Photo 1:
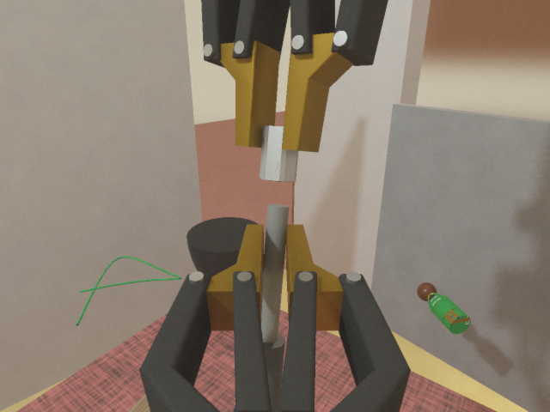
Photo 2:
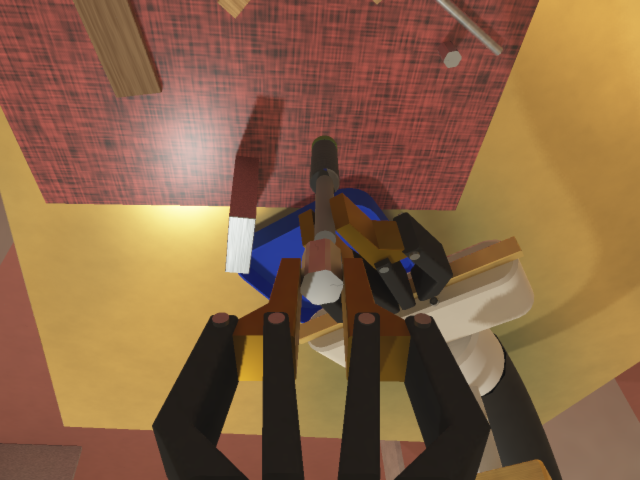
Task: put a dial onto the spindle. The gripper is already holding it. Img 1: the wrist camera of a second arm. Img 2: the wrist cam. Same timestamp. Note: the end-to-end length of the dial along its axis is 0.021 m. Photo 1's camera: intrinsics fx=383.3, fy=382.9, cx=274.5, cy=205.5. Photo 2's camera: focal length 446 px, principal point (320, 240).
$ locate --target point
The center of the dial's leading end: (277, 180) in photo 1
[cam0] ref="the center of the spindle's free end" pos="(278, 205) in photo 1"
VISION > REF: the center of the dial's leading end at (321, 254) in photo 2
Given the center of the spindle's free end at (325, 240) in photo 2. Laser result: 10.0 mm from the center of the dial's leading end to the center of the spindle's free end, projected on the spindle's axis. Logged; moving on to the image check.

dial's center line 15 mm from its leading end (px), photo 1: (280, 142)
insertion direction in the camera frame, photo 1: [-0.08, 0.99, 0.14]
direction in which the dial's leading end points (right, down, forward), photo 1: [-0.08, 0.99, 0.14]
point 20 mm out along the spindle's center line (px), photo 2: (325, 269)
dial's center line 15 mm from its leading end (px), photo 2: (321, 278)
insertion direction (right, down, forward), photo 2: [0.01, -0.51, 0.86]
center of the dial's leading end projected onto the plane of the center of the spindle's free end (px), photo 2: (321, 240)
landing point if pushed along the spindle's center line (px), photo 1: (275, 205)
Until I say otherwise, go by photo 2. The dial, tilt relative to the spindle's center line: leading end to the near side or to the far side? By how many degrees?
0°
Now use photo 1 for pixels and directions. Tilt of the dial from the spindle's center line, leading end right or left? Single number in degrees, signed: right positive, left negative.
0
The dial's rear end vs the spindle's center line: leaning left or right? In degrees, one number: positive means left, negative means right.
0
